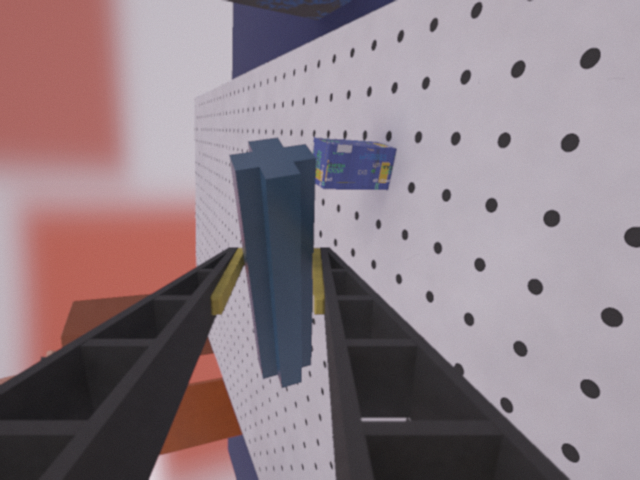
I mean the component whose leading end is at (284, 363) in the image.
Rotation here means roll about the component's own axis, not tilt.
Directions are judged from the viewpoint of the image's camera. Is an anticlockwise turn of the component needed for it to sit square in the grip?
no
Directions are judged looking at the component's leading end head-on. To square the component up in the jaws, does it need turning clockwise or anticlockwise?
anticlockwise
